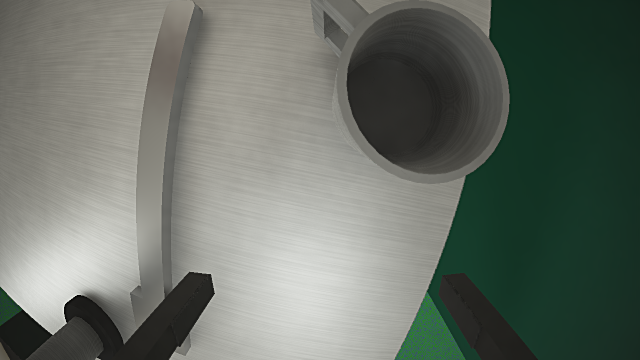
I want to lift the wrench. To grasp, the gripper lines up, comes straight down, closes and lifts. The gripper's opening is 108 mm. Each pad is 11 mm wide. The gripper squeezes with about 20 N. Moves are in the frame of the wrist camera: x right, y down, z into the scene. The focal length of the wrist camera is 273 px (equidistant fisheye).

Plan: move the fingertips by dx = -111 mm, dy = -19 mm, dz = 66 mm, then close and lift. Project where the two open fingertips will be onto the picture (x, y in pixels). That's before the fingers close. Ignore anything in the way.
(123, 217) and (241, 225)

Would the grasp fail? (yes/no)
no

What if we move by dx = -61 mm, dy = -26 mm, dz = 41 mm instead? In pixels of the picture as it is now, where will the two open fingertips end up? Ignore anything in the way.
(152, 214) and (312, 220)

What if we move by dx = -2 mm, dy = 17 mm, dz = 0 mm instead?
(213, 314) and (433, 316)

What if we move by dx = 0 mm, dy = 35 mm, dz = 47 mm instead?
(243, 306) and (405, 307)

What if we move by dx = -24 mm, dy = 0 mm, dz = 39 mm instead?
(200, 258) and (375, 264)

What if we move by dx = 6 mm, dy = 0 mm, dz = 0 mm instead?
(224, 285) and (450, 283)

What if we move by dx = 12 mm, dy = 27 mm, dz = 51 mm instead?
(260, 295) and (421, 293)

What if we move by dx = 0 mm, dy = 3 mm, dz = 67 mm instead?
(248, 254) and (400, 255)
